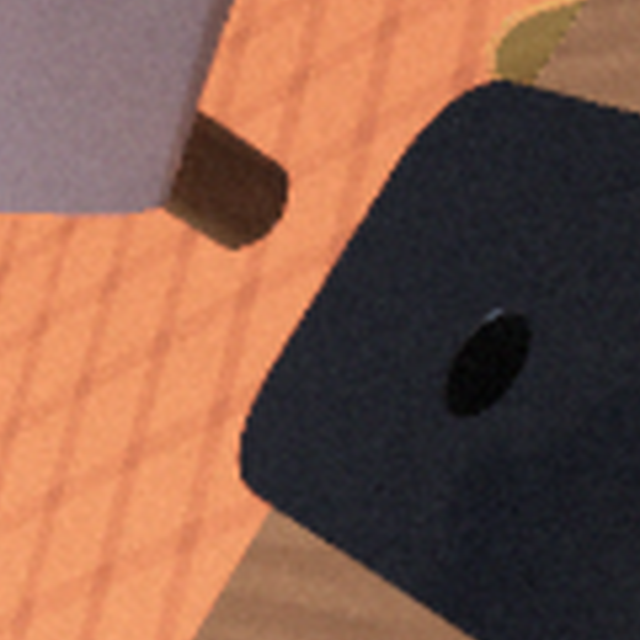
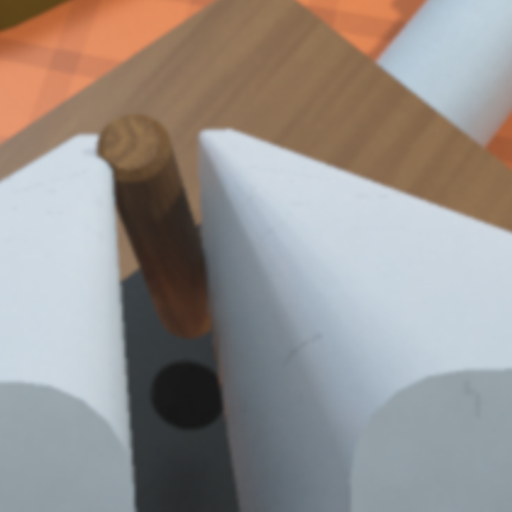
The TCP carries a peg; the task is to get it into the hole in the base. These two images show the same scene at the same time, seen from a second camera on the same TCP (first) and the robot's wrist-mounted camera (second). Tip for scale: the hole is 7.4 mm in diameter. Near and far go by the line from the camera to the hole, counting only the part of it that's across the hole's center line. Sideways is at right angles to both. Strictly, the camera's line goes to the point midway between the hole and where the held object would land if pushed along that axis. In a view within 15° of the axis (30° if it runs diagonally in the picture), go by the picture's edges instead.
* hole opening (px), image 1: [485, 362]
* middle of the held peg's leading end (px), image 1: [258, 210]
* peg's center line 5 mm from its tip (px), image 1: [196, 169]
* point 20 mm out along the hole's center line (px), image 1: [219, 194]
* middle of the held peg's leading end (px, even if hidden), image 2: [189, 311]
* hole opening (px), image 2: [188, 394]
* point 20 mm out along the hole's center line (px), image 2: [189, 293]
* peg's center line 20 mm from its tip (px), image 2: [158, 221]
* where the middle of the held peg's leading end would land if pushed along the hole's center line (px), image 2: [188, 398]
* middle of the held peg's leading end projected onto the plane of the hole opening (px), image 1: [491, 358]
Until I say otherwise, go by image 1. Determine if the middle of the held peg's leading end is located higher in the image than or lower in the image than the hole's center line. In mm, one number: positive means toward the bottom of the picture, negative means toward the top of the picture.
-0.4
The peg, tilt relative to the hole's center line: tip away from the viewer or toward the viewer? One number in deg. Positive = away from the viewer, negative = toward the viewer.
+11
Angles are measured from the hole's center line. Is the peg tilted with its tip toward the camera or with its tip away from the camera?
It's tilted 11° with its tip away from the camera.
